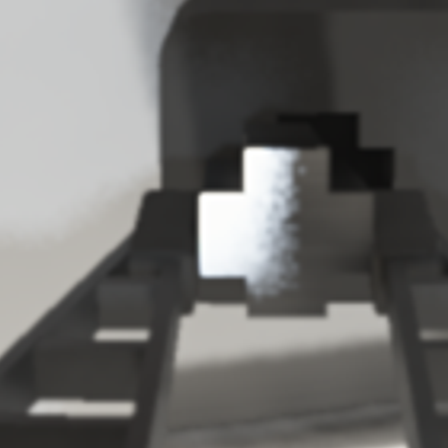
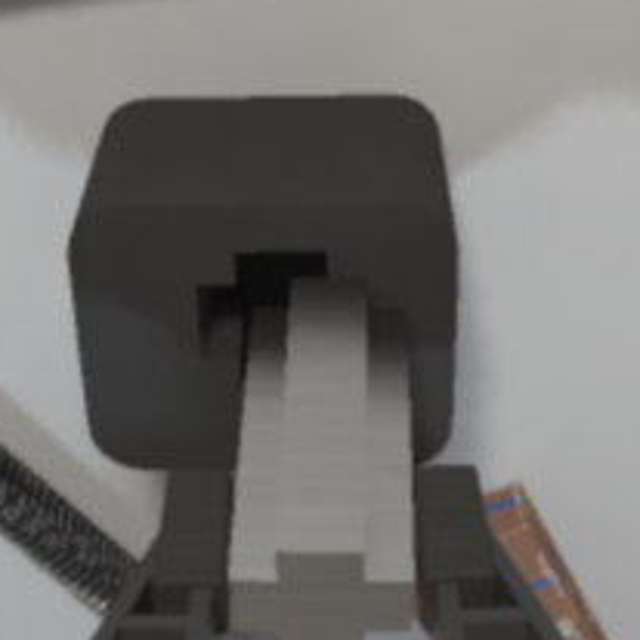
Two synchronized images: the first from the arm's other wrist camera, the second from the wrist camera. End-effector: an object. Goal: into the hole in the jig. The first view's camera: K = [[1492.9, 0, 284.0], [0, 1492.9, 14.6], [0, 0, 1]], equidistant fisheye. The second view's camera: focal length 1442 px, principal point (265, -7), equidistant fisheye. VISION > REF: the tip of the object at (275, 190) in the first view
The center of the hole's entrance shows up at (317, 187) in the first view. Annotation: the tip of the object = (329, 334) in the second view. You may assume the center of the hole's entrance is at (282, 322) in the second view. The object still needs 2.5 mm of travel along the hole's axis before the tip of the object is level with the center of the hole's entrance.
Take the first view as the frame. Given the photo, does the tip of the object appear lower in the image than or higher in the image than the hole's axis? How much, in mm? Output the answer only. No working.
0.2 mm higher

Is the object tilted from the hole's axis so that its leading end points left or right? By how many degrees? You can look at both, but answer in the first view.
1° left

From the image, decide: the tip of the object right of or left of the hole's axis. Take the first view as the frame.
Left

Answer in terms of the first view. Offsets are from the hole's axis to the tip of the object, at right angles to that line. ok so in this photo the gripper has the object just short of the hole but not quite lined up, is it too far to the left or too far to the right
too far to the left

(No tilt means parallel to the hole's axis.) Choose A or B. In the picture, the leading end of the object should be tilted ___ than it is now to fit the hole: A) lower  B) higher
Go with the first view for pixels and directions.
B
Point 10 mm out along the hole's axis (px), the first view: (320, 206)
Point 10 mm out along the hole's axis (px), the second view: (280, 368)
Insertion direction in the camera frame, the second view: [0.04, -0.36, 0.93]
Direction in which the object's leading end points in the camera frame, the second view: [0.05, -0.48, 0.87]
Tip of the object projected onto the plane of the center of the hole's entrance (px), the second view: (329, 323)
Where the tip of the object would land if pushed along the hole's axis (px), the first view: (275, 186)
